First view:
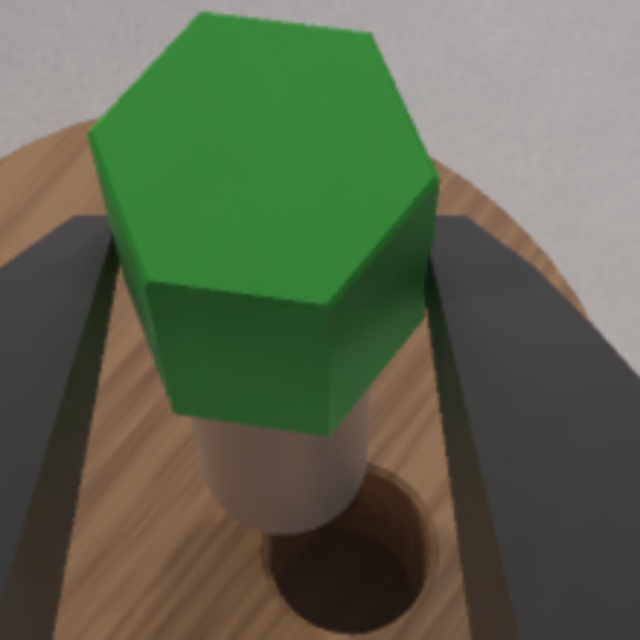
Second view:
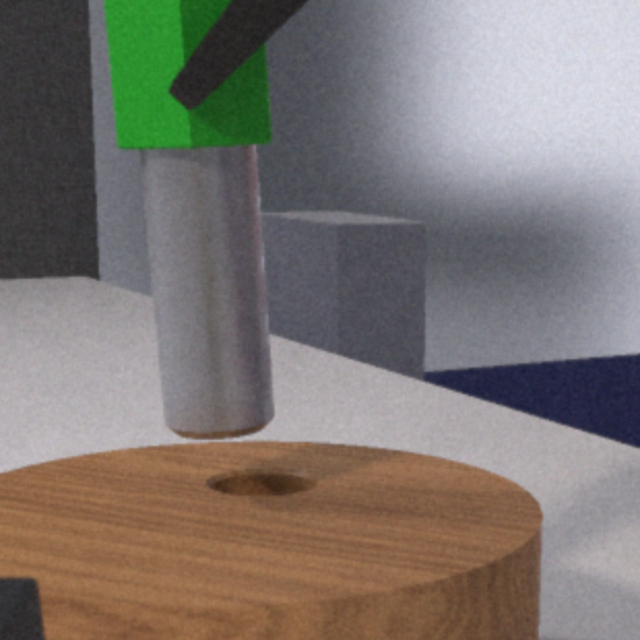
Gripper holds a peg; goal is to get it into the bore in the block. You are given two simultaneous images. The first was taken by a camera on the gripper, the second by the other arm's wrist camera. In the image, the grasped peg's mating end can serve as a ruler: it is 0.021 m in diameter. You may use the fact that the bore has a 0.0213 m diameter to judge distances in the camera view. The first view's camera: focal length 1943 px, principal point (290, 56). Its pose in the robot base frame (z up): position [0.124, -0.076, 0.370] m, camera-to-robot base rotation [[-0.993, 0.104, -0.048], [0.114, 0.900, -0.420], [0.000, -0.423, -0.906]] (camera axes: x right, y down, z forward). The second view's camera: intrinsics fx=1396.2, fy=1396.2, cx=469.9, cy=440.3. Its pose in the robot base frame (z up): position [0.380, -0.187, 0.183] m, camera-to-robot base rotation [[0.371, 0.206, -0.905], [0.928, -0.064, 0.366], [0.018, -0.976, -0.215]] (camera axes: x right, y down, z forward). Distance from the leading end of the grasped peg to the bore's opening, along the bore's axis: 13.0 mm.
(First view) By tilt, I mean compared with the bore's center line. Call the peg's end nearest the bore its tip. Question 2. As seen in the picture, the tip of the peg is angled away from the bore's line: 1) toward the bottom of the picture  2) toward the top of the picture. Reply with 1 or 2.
1
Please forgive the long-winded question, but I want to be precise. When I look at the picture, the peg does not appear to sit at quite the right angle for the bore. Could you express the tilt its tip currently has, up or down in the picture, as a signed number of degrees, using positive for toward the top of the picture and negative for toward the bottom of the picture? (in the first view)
-3°
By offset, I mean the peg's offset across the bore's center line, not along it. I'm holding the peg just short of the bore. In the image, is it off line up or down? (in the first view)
up
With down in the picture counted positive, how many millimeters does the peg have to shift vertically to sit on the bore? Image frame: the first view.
9 mm
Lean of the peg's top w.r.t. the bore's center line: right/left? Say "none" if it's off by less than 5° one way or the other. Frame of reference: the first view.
none
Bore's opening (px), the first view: (350, 549)
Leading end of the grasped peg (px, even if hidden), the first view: (284, 455)
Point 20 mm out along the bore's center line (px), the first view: (354, 517)
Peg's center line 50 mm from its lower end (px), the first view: (273, 313)
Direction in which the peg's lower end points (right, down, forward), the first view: [0.02, 0.48, 0.88]
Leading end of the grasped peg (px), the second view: (220, 429)
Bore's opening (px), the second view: (264, 481)
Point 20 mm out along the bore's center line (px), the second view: (262, 384)
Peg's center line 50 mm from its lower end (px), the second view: (199, 164)
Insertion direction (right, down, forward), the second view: [-0.02, 0.98, 0.21]
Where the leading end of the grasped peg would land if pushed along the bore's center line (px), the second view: (222, 494)
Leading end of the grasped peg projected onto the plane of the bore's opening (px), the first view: (284, 478)
